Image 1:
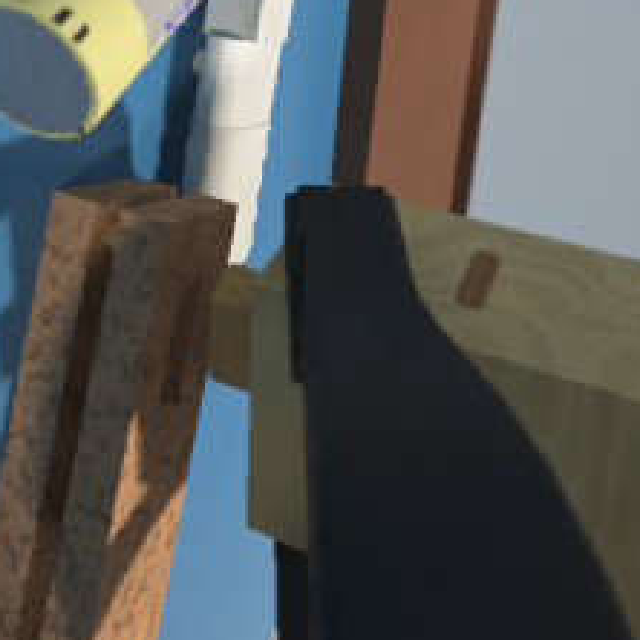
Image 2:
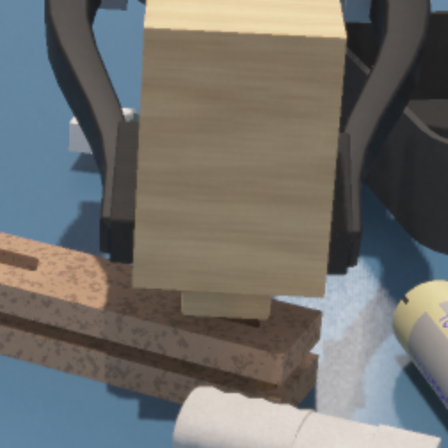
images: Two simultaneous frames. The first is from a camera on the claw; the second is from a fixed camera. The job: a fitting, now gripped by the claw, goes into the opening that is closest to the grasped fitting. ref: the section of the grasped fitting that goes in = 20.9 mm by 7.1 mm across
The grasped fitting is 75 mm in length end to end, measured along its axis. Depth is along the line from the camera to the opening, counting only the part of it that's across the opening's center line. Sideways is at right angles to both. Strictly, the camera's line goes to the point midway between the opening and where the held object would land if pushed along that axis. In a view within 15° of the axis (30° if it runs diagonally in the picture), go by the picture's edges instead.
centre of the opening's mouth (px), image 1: (180, 345)
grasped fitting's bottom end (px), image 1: (219, 326)
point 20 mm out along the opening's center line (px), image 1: (299, 386)
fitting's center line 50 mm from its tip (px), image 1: (540, 431)
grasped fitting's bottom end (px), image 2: (225, 310)
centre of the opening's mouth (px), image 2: (223, 311)
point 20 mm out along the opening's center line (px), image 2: (228, 236)
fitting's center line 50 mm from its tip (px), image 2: (237, 114)
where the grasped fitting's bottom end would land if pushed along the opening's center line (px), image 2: (224, 324)
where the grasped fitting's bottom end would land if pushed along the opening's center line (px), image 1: (199, 320)
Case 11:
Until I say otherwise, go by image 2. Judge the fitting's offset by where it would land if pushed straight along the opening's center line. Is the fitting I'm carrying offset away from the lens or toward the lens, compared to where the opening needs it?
It's offset toward the lens.
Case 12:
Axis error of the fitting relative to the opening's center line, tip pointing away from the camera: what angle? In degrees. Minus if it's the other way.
0
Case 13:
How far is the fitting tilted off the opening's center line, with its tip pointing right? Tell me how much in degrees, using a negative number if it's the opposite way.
0
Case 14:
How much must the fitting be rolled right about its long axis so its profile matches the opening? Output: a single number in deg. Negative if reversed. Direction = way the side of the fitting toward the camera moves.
-23
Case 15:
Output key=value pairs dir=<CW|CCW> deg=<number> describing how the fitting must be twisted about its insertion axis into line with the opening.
dir=CW deg=23
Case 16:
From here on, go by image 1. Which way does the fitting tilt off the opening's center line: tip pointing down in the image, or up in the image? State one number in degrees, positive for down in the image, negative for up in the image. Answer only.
0
